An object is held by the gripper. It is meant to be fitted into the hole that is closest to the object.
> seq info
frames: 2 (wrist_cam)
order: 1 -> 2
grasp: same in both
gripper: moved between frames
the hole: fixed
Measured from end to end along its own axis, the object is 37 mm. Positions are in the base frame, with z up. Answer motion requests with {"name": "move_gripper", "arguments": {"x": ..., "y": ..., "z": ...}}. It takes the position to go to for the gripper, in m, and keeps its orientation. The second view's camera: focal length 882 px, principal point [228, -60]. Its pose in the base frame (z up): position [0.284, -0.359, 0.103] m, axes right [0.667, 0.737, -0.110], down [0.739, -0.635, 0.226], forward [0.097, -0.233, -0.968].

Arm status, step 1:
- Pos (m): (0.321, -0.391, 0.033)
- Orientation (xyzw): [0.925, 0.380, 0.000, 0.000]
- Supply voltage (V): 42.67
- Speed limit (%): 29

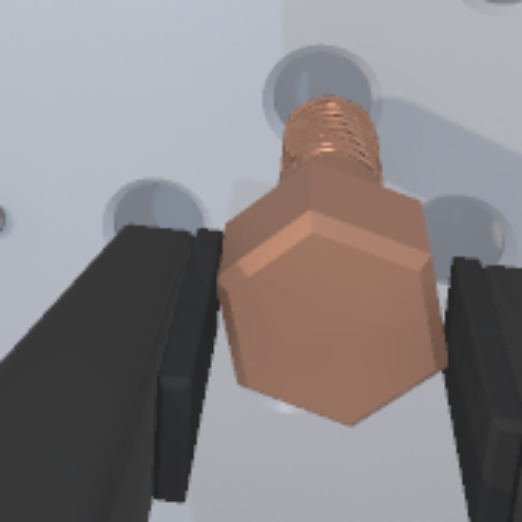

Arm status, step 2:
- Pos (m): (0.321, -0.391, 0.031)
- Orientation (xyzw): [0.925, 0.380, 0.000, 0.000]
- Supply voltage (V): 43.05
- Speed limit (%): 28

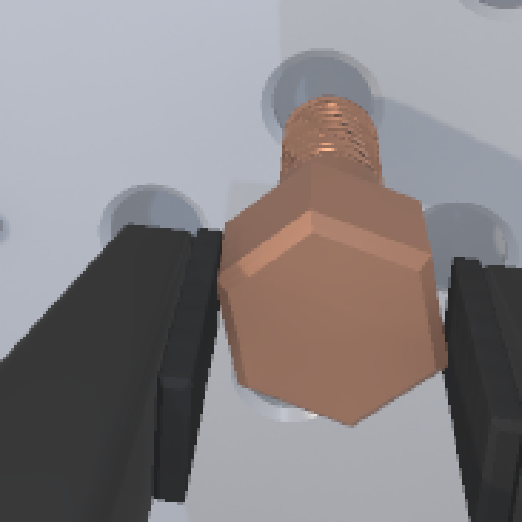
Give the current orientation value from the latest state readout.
[0.925, 0.380, 0.000, 0.000]

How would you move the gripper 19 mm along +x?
{"name": "move_gripper", "arguments": {"x": 0.340, "y": -0.391, "z": 0.031}}
